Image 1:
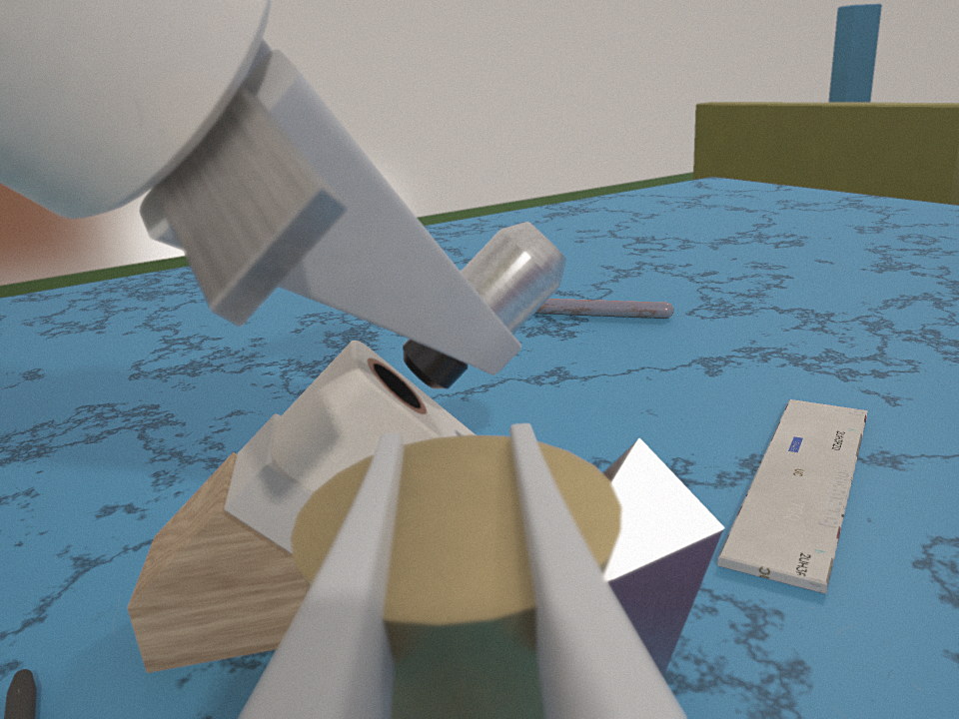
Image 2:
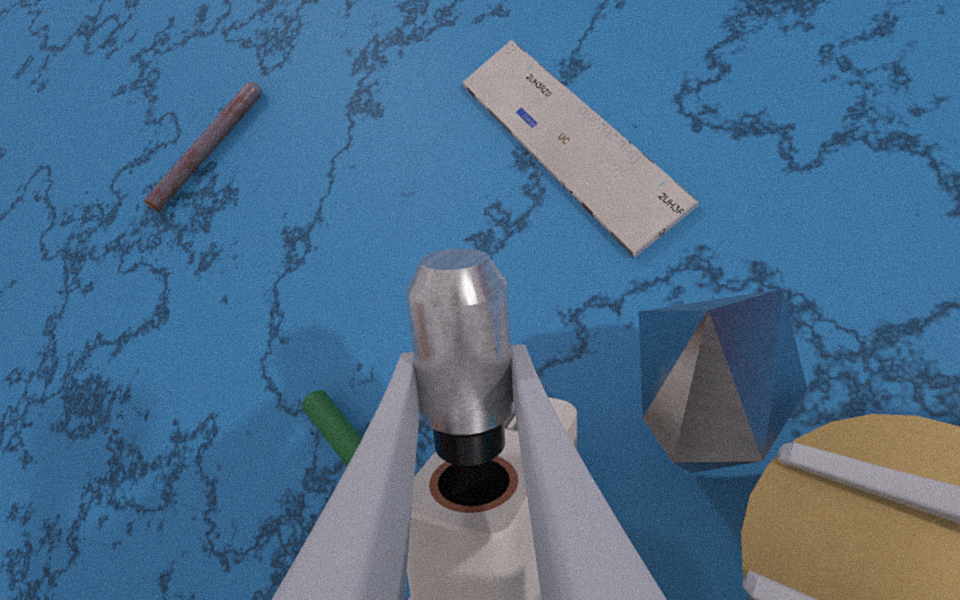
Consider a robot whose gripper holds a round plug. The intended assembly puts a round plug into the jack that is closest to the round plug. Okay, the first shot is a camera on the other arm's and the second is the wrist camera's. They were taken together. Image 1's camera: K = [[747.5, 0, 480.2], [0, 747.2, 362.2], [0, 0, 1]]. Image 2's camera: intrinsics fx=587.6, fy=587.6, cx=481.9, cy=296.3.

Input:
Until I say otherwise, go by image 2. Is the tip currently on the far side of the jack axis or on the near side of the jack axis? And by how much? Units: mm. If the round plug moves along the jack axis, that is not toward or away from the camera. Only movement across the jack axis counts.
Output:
3.4 mm to the far side
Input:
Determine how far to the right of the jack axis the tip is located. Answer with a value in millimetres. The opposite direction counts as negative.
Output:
-0.1
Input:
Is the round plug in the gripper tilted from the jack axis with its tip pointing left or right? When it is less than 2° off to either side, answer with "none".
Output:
none
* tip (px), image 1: (419, 373)
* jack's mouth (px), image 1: (397, 386)
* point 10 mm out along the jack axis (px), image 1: (420, 362)
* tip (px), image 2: (470, 451)
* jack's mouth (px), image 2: (473, 480)
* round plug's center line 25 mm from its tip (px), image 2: (463, 369)
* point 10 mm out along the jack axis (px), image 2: (471, 449)
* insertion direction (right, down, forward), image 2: [0.06, 0.92, 0.38]
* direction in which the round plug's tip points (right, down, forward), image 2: [0.06, 0.92, 0.38]
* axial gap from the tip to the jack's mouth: 6.8 mm
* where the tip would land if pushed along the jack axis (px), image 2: (472, 472)
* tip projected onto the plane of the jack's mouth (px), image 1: (404, 389)
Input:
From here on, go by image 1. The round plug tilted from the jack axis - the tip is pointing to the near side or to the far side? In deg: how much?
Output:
0°
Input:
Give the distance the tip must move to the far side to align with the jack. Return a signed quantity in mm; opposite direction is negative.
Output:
-2.6
